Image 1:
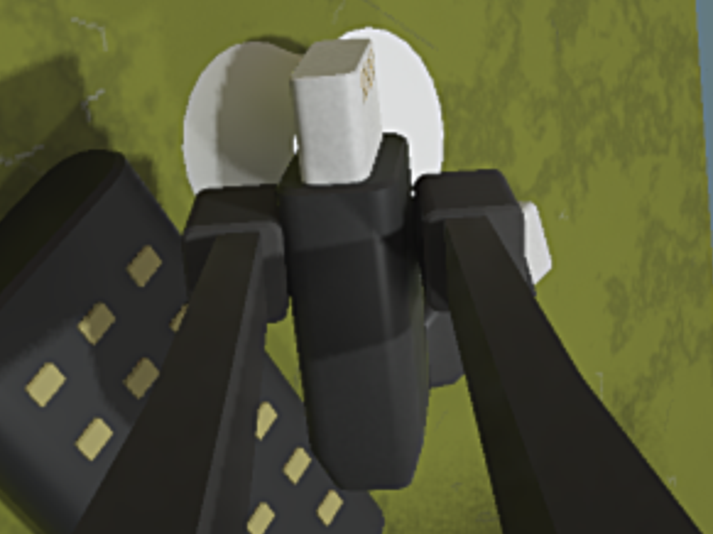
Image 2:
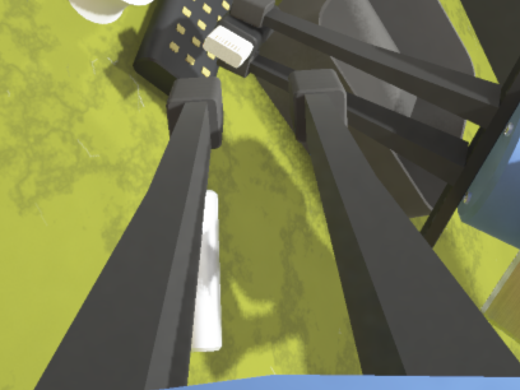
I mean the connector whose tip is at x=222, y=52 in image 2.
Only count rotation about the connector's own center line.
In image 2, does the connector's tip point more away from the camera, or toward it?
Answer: Toward
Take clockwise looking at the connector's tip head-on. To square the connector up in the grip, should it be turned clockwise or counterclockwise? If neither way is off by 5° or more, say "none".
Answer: Counterclockwise
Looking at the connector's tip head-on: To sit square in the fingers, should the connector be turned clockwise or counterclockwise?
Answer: Counterclockwise
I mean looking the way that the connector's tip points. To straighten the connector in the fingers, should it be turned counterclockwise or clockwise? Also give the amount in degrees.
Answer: Clockwise, 9°
